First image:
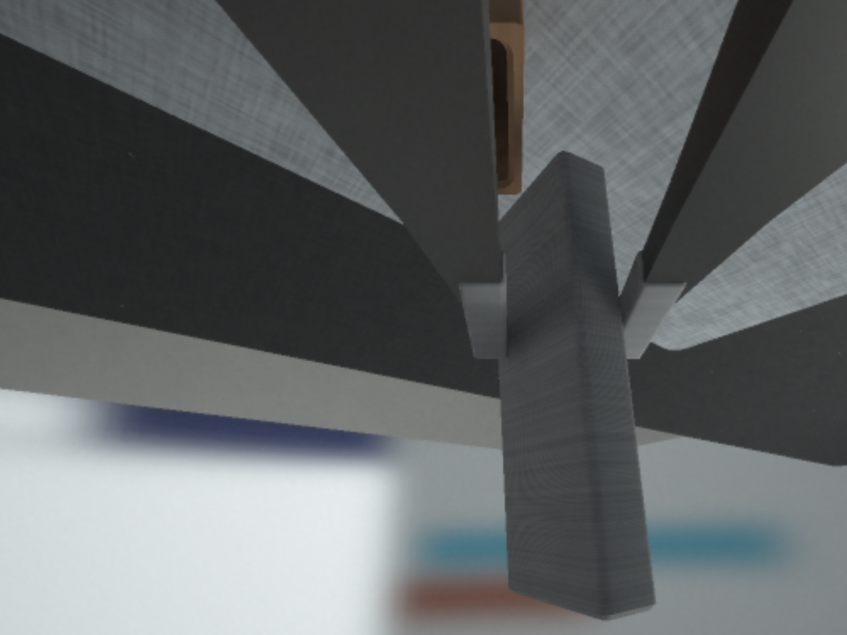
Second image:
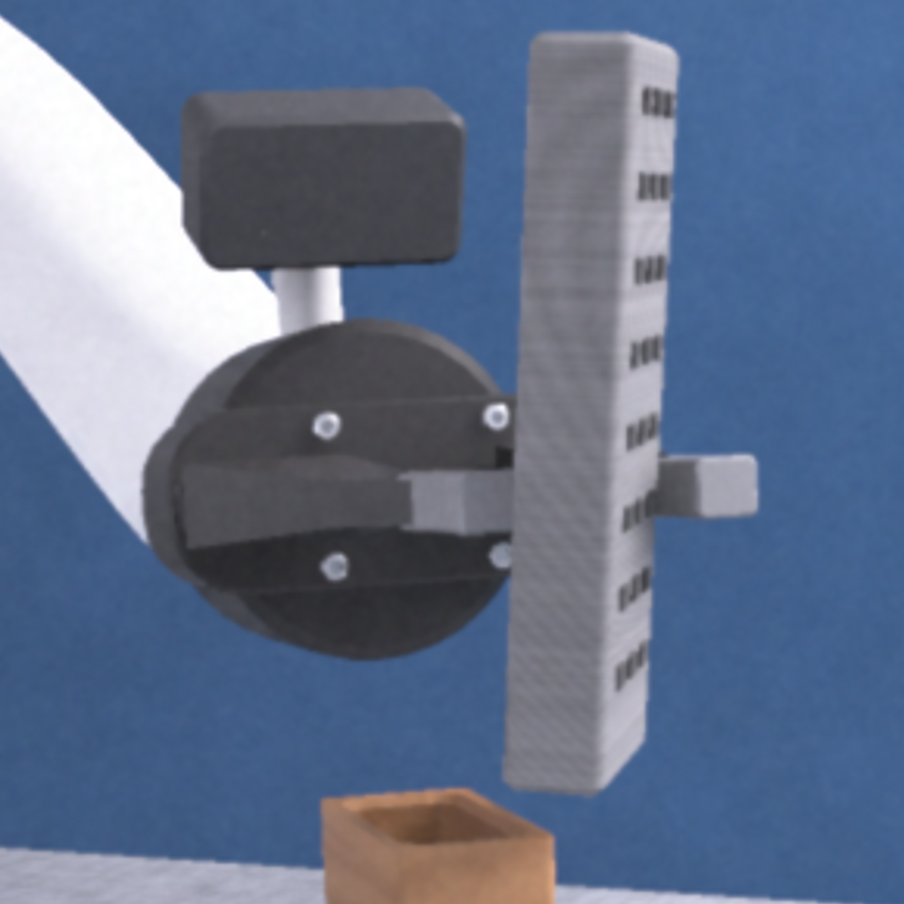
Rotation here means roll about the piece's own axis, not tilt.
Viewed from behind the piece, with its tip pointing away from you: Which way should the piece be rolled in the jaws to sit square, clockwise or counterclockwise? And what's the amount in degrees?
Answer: 30° counterclockwise
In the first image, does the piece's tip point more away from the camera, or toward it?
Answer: away
